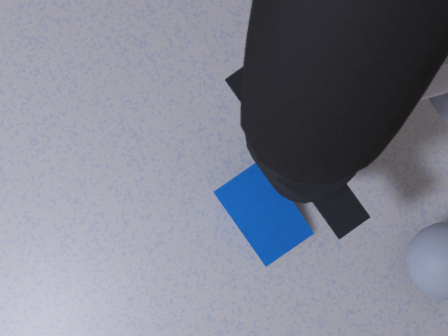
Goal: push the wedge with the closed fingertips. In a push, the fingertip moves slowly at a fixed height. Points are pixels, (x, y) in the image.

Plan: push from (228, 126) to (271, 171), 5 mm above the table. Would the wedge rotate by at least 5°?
Yes
